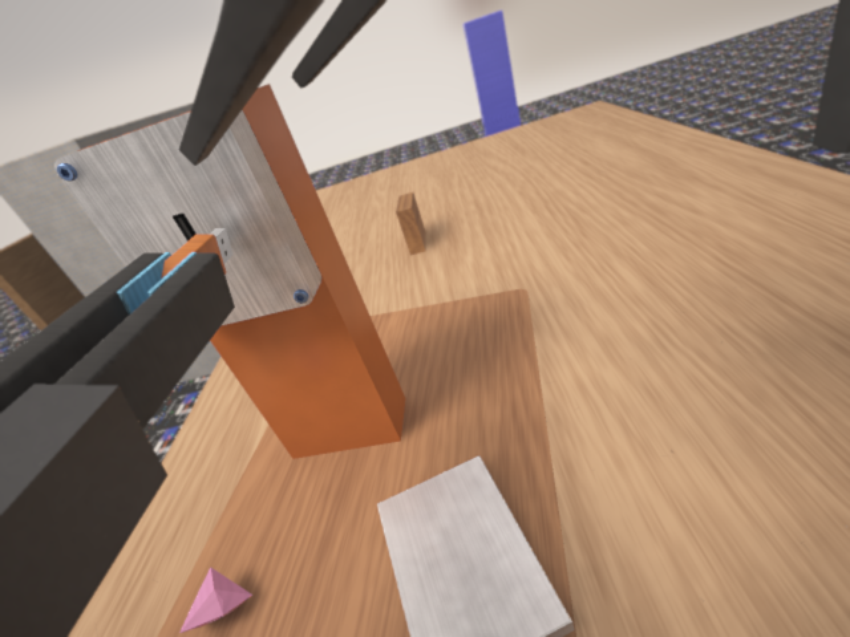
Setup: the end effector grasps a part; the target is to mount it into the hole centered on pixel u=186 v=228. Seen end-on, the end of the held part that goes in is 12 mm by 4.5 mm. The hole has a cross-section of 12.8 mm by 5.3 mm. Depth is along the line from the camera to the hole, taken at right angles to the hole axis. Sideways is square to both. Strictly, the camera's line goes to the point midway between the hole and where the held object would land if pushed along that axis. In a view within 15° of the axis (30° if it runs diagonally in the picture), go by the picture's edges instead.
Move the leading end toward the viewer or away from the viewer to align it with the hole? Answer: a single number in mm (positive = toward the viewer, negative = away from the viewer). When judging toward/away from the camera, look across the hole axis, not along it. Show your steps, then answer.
Leading end at (224, 241), hole at (186, 228)
Gap along the axis ≈ 4.3 mm
Pushed straight in, it lands at (228, 237)
Its miss has a component of 22.8 px toward the viewer
Scale that way ≈ 1.93 px/mm
Offset = 22.8 / 1.93 = 11.8 mm
Answer: -11.8
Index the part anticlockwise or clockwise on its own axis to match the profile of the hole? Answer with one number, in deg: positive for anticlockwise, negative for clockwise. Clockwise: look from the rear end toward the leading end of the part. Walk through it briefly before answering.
Across its leading end, its midline runs from (220, 228) to (228, 254)
Matched to the hole, that would run from (217, 228) to (231, 254)
So it's rolled about 15° clockwise
Answer: 15
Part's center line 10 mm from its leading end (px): (214, 251)
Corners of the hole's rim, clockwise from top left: (172, 216), (183, 213), (200, 240), (189, 243)
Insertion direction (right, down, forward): [0.04, -0.56, 0.83]
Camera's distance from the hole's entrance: 21.5 cm
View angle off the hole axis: 37°
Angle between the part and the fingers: 0°
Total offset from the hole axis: 17.8 mm
